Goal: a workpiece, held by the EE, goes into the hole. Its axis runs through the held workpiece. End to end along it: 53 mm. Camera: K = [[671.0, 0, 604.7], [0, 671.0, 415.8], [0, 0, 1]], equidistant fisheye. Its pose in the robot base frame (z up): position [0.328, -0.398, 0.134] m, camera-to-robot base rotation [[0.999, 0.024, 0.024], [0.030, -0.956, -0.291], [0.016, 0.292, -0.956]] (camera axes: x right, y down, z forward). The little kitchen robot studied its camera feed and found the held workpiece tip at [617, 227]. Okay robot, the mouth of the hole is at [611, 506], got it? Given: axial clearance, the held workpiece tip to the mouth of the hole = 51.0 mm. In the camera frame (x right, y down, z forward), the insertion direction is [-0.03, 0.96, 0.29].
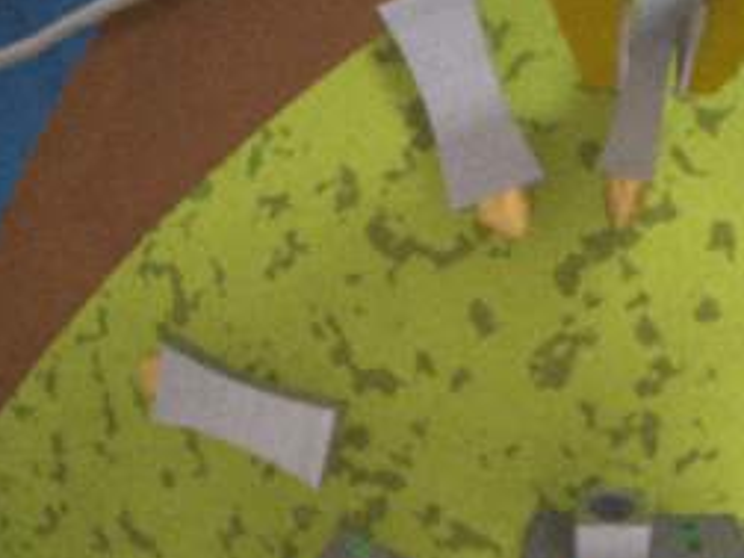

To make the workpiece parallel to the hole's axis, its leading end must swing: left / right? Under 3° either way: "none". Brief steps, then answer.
Leading end at [617, 227]
30 mm back along its center line: [651, 60]
If it were straight, that would be at [623, 56]
The difference has a component of 28.3 px right
At about 5.91 px/mm, that's 28.3 / 5.91 = 4.8 mm
Its tail end leans asin(4.8 / 30) = 9° that way, so its leading end points left
So: right
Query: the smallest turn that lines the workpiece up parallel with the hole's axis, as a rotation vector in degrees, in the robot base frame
[1, 0, 9]
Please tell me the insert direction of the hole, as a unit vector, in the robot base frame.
[0.00, -1.00, 0.00]
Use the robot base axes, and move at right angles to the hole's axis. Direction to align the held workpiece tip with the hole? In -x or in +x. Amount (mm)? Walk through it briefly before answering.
Move right ≈ 0.6 mm, along [1.00, 0.00, 0.04]
Move away from the camera ≈ -0.1 mm, along [0.04, 0.00, -1.00]
x: 0.6 × 1.0 + -0.1 × 0.04 = 0.6 mm
So: +x, 0.6 mm
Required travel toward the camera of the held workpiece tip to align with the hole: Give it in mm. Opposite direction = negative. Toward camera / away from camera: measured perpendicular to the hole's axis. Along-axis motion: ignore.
0.1
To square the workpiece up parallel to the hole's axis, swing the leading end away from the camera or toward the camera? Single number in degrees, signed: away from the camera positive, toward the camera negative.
2
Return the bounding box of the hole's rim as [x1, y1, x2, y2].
[589, 492, 634, 520]
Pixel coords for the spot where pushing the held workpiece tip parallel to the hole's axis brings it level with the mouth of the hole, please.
[608, 505]
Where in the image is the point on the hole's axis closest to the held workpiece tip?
[621, 228]
